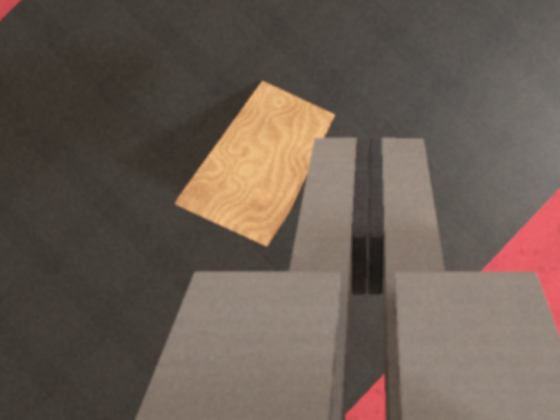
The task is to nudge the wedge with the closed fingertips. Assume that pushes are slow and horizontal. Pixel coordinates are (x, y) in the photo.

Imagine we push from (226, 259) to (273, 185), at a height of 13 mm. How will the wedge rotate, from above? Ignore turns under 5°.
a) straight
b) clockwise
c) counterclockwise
c
